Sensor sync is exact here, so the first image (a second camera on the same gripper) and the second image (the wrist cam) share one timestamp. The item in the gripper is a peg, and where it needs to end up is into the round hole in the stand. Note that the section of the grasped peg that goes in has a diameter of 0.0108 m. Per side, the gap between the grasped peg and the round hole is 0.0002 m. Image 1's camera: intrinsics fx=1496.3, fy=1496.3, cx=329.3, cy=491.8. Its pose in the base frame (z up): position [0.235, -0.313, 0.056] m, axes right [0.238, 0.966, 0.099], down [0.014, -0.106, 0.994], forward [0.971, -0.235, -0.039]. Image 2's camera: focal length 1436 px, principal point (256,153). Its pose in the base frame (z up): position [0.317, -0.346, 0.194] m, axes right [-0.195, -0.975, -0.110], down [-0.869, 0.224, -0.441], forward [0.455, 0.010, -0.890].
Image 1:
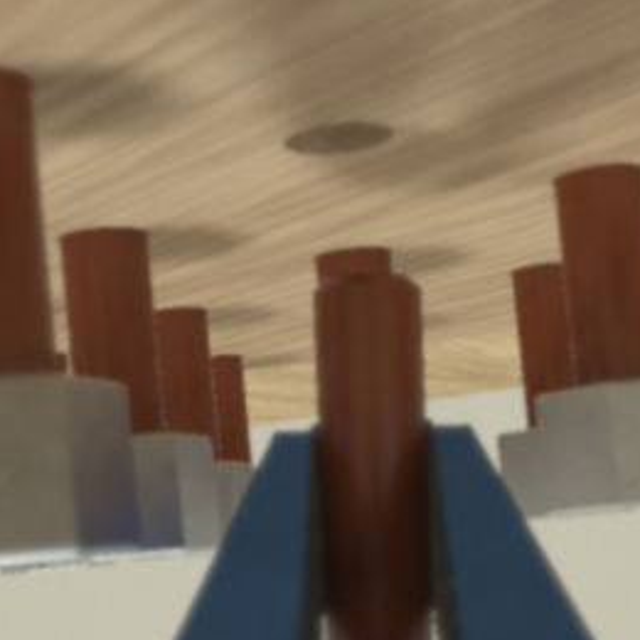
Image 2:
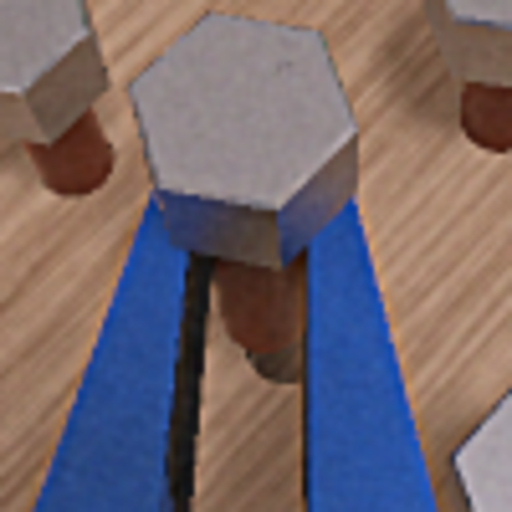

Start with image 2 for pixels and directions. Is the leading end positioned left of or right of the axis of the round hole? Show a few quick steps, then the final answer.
Leading end at (265,313), round hole at (286,343)
Gap along the axis ≈ 14.6 mm
Pushed straight in, it lands at (276,352)
Its miss has a component of 12.2 px left
Scale that way ≈ 7.64 px/mm
Offset = 12.2 / 7.64 = 1.6 mm
So: left
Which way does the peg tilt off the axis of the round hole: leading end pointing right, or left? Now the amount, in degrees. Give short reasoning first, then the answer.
Leading end at (265,313)
50 mm back along its center line: (242,115)
If it were straight, that would be at (207,125)
The difference has a component of 36.5 px right
At about 11.02 px/mm, that's 36.5 / 11.02 = 3.3 mm
Its rear end leans asin(3.3 / 50) = 4° that way, so its leading end points left
So: left, 4°
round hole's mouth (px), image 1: (338,139)
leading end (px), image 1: (366,280)
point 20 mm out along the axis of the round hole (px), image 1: (358,337)
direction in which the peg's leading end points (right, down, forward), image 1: [-0.04, -1.00, 0.02]
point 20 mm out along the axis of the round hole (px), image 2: (271,289)
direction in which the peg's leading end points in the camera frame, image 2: [0.05, 0.46, 0.89]
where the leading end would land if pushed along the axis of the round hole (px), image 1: (351,134)
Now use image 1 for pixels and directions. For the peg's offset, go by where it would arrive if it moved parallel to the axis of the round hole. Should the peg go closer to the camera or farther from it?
Farther
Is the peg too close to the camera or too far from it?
Too close
